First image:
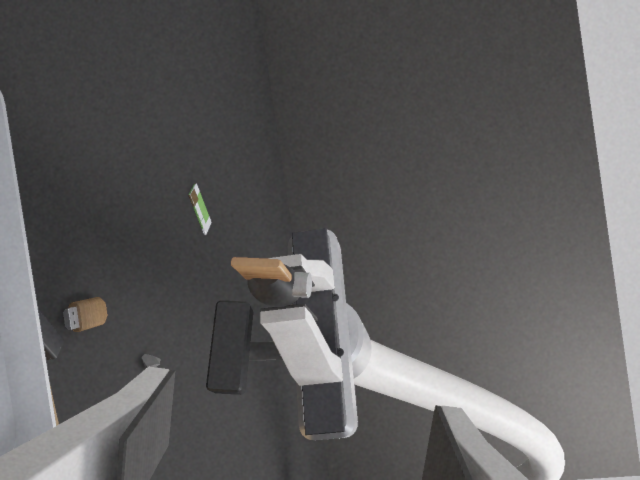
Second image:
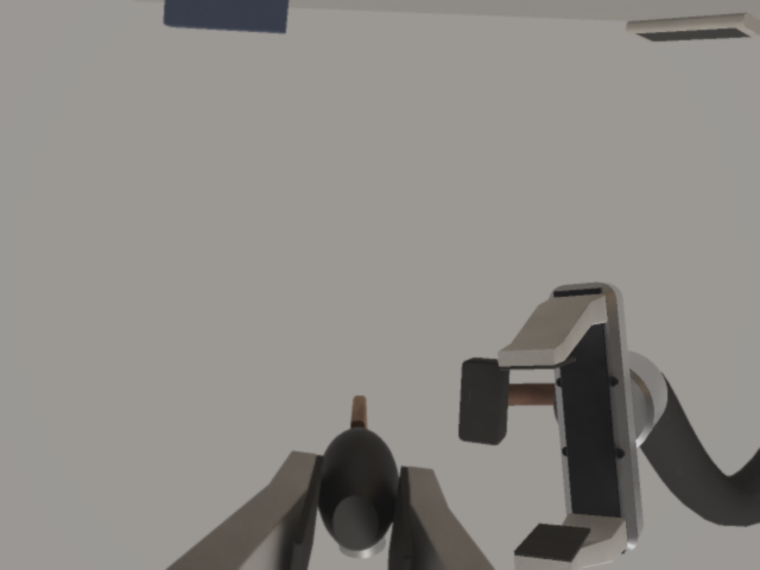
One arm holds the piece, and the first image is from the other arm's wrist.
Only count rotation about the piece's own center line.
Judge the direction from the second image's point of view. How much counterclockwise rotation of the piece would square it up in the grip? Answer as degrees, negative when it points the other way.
-10

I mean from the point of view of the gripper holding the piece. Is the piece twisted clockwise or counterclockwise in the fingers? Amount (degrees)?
10° counterclockwise

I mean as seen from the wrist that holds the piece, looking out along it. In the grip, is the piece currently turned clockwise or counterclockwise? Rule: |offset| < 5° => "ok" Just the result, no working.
Counterclockwise

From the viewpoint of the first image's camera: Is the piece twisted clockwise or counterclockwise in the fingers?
Clockwise
